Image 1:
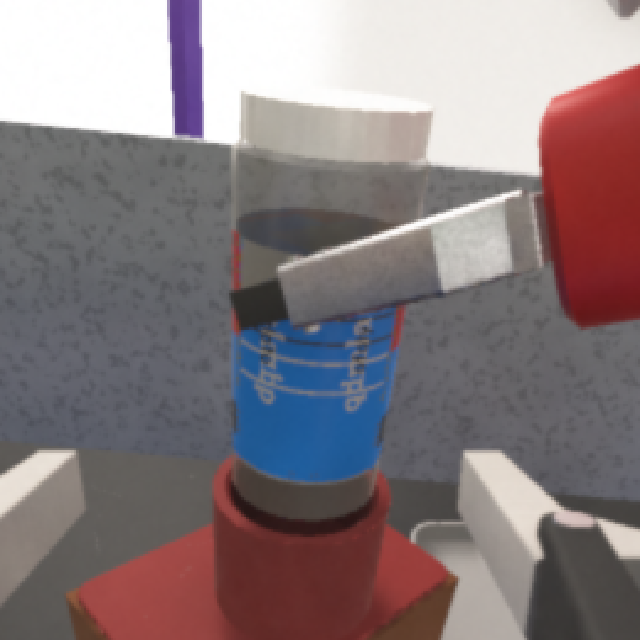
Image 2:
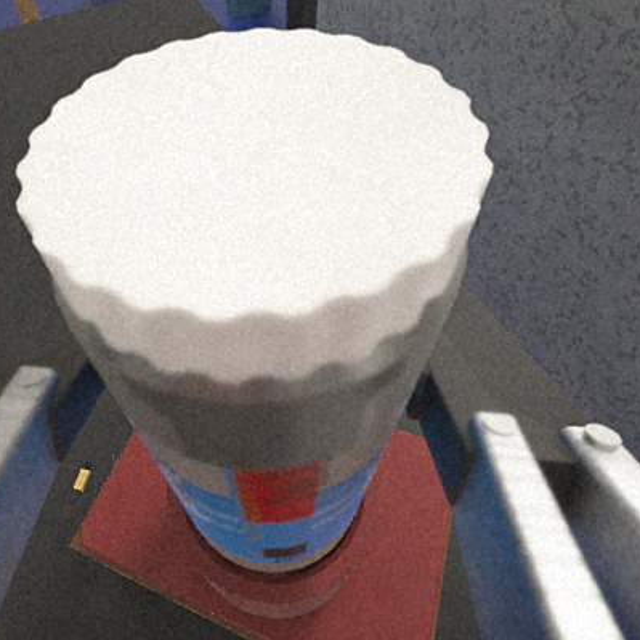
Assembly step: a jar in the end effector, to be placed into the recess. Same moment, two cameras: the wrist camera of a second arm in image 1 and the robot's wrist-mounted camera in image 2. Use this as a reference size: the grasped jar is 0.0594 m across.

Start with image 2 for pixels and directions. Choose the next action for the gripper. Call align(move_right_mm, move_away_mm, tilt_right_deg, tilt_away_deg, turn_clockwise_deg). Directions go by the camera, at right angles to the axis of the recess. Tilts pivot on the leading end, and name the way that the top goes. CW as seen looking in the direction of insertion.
align(0.1, 0.3, 0, 0, 0)
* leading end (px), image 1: [303, 478]
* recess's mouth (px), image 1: [302, 485]
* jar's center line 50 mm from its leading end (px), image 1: [313, 369]
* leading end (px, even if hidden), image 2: [270, 476]
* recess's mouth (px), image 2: [271, 478]
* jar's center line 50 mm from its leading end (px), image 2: [266, 416]
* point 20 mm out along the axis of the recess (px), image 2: [269, 459]
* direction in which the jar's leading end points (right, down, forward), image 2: [0.08, 0.61, 0.79]
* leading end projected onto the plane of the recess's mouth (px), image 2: [271, 479]
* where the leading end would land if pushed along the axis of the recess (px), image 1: [303, 485]
